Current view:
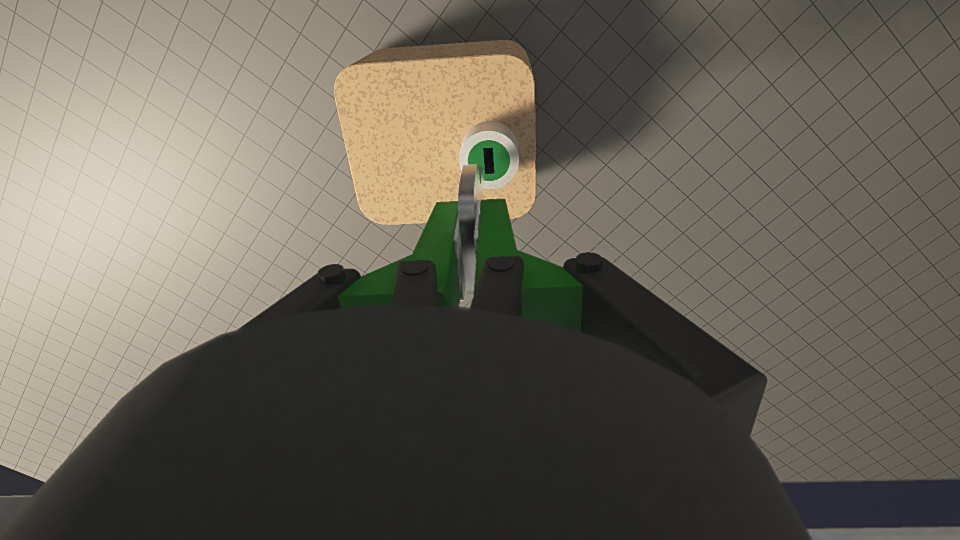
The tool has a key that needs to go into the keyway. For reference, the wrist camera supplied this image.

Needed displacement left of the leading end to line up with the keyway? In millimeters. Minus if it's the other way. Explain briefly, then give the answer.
Leading end at (479, 171), keyway at (488, 161)
Gap along the axis ≈ 6.5 mm
Pushed straight in, it lands at (480, 164)
Its miss has a component of 8.4 px left
Scale that way ≈ 2.99 px/mm
Offset = 8.4 / 2.99 = 2.8 mm
Final answer: -2.8
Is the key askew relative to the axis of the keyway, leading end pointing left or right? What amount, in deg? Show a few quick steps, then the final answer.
Leading end at (479, 171)
50 mm back along its center line: (471, 245)
If it were straight, that would be at (469, 245)
The difference has a component of 2.0 px right
At about 4.27 px/mm, that's 2.0 / 4.27 = 0.5 mm
Its back end leans asin(0.5 / 50) = 1° that way, so its leading end points left
Final answer: Left, 1°
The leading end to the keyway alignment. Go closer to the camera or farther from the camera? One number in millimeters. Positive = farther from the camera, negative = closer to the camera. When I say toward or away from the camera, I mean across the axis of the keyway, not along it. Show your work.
Leading end at (479, 171), keyway at (488, 161)
Gap along the axis ≈ 6.5 mm
Pushed straight in, it lands at (480, 164)
Its miss has a component of 4.6 px farther from the camera
Scale that way ≈ 2.89 px/mm
Offset = 4.6 / 2.89 = 1.6 mm
Final answer: -1.6
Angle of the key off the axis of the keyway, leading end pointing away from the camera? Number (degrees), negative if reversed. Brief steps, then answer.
If it were straight, the key would be seen about 20° from end-on
It's seen about 20° from end-on
Its back end leans 20 - 20 = 0°
Final answer: 0
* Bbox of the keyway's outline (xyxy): [483, 147, 494, 174]
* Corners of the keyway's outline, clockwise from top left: (483, 148), (492, 147), (494, 173), (484, 174)
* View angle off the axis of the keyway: 19°
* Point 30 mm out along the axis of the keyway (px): (485, 196)
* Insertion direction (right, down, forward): [0.04, -0.51, 0.86]
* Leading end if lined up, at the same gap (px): (488, 167)
